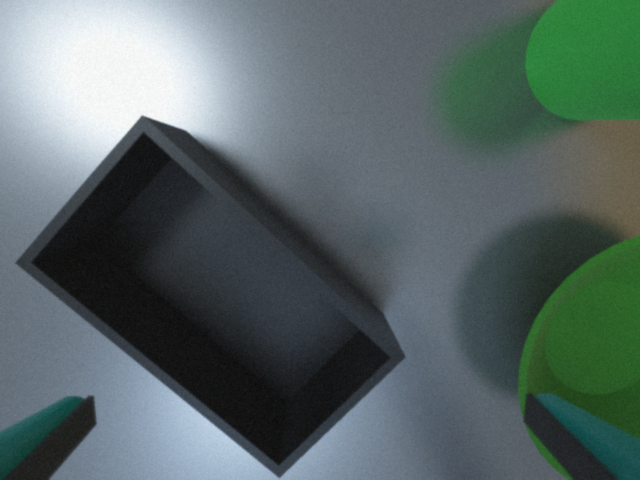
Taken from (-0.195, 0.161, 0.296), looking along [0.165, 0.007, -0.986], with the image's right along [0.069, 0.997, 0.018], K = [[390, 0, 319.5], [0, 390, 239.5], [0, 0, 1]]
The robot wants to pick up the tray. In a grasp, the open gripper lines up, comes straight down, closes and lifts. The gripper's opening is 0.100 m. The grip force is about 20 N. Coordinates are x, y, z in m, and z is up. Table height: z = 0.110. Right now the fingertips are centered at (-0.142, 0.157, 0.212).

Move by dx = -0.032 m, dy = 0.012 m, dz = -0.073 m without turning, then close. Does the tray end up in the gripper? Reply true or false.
true
